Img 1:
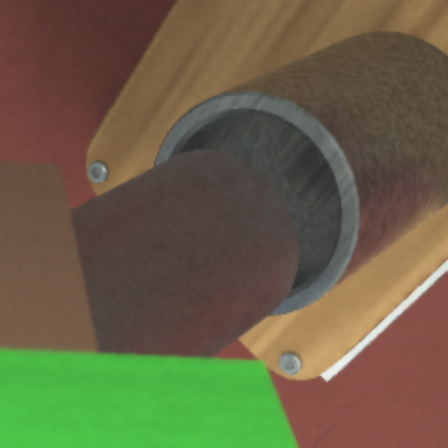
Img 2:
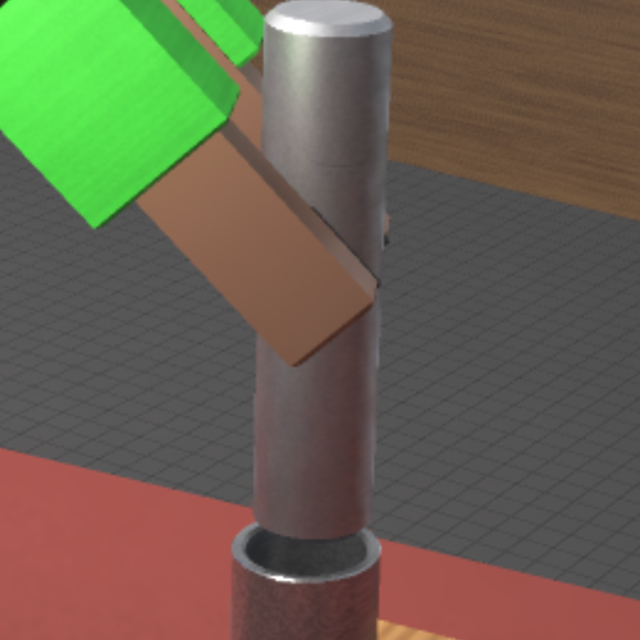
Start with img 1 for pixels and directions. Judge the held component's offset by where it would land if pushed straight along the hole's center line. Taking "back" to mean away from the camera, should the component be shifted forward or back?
forward
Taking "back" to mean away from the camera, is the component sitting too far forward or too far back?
too far back
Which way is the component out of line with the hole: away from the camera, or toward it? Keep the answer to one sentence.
It is out of line away from the camera.
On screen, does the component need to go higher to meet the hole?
Yes
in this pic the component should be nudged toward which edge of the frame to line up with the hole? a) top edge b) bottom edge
a
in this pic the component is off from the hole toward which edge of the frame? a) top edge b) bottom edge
b
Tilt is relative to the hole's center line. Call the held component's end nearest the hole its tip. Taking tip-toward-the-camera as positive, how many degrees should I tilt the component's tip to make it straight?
-1.6 degrees
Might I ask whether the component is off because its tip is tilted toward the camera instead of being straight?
Yes
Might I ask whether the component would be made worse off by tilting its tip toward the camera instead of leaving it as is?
Yes
